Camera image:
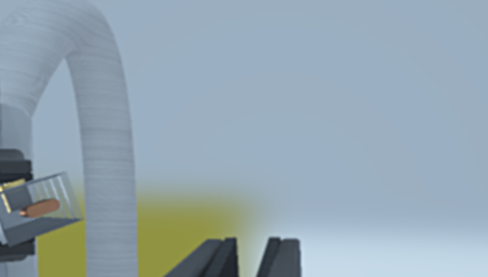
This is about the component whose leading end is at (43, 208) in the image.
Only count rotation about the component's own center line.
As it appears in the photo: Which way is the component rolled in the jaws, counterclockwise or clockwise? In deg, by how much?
counterclockwise, 18°

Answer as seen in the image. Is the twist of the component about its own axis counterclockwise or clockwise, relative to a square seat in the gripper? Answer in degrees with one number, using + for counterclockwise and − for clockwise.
18

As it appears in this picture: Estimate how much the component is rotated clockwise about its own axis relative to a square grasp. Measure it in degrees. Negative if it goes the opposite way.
-18

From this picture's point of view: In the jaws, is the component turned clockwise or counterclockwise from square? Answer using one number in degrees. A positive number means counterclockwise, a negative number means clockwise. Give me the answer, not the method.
18
